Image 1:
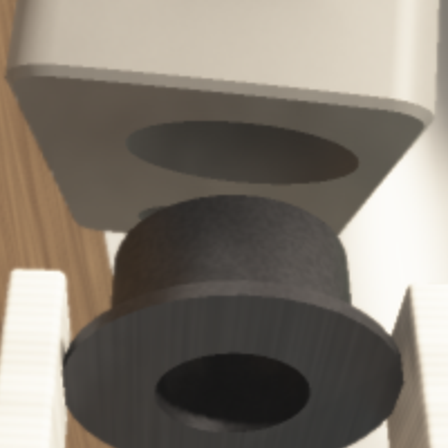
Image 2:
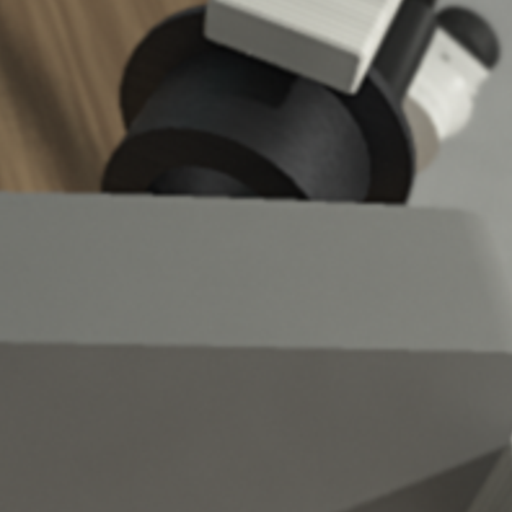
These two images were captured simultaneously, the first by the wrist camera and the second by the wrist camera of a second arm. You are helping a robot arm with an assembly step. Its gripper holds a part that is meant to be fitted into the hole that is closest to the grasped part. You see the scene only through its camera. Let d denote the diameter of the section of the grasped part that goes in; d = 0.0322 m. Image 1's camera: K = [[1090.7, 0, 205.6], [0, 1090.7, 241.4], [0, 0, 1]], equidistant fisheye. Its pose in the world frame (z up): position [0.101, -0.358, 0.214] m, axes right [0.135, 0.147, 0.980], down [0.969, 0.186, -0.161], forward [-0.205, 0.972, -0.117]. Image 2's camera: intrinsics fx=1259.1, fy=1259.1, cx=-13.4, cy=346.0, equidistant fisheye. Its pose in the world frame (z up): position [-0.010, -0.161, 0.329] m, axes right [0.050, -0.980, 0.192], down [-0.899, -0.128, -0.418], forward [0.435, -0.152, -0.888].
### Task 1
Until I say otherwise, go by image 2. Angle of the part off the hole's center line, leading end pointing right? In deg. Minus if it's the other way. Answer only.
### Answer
-29
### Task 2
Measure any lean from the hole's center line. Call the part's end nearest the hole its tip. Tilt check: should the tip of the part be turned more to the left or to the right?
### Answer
right
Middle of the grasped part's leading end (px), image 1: x=230, y=272
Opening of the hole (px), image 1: x=241, y=155
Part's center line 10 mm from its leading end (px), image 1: x=231, y=332
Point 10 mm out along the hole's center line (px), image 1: x=235, y=225
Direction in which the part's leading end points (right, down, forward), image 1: [0.00, -0.78, 0.63]
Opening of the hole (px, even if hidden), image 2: x=228, y=324
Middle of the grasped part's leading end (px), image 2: x=213, y=226
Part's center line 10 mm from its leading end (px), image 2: x=241, y=177
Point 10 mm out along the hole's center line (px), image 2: x=218, y=263
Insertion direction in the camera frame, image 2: [0.00, 0.78, -0.63]
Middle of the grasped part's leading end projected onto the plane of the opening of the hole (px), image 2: x=228, y=325
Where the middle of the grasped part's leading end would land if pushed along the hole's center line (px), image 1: x=241, y=155
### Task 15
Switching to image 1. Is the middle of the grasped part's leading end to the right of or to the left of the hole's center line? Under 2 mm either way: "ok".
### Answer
ok
